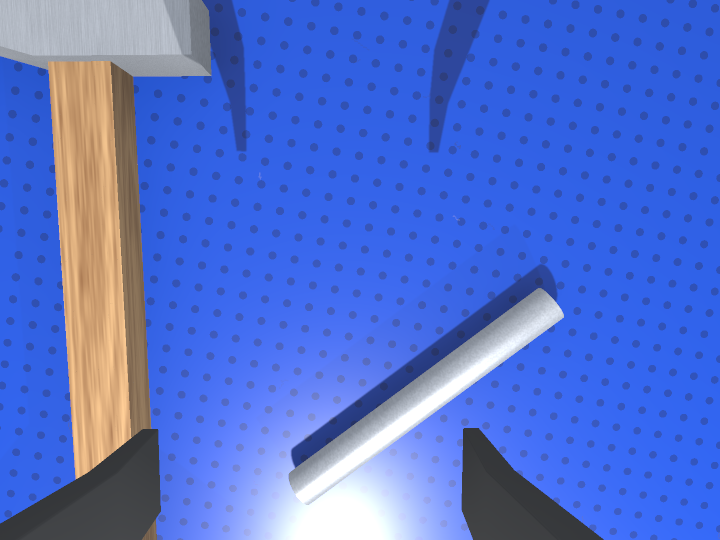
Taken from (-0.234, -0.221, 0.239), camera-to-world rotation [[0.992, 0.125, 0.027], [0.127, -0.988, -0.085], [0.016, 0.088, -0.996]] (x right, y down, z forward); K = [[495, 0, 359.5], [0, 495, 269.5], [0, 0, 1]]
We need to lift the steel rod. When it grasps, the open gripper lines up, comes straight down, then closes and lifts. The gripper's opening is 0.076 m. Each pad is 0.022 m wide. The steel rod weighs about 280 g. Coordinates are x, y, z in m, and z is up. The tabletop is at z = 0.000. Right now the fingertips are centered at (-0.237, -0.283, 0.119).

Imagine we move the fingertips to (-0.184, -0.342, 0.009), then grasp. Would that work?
No
